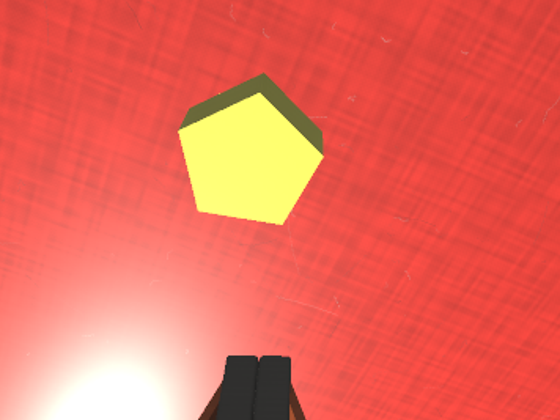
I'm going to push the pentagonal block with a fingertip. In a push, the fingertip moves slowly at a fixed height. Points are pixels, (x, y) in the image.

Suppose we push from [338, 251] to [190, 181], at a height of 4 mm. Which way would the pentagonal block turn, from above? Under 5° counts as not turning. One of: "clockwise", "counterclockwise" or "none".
clockwise
